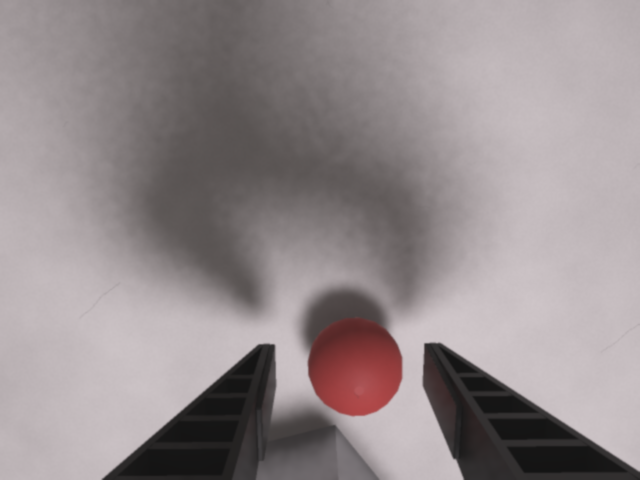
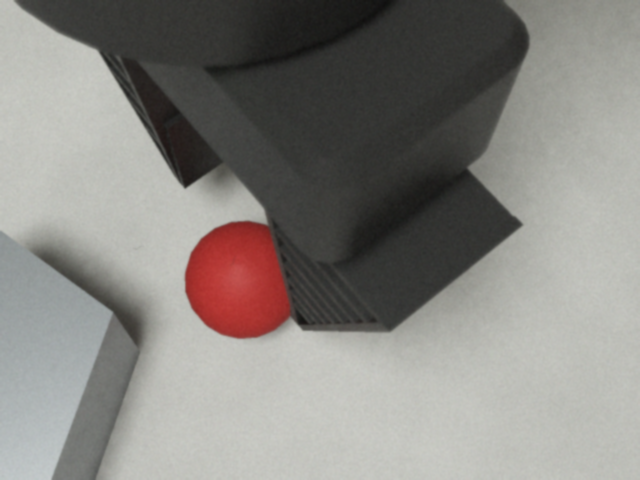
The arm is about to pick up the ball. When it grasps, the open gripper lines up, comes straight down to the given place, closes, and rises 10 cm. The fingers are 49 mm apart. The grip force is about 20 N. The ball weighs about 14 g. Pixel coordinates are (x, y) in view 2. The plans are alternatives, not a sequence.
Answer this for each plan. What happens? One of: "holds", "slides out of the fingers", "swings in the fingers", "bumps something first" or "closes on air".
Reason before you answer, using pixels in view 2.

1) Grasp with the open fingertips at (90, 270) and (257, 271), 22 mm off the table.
Way in: a finger hits the trapezoidal steel block at (58, 272).
Answer: bumps something first

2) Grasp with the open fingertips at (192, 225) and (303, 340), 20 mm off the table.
Way in: clear.
The fingers overlap it by 15 mm from their tips.
Width at the pads: 33 mm
Once gripped, the pads press on it about 10° from head-on.
Weight: about 14 g
Center of mass: (244, 279), 0 mm horizontally from the middle of where it's gripped
The pads can hold that.
Answer: holds

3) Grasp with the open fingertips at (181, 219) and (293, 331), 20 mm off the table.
Way in: clear.
The fingers overlap it by 15 mm from their tips.
Width at the pads: 33 mm
Once gripped, the pads press on it about 10° from head-on.
Weight: about 14 g
Center of mass: (244, 279), 1 mm horizontally from the middle of where it's gripped
The pads can hold that.
Answer: holds
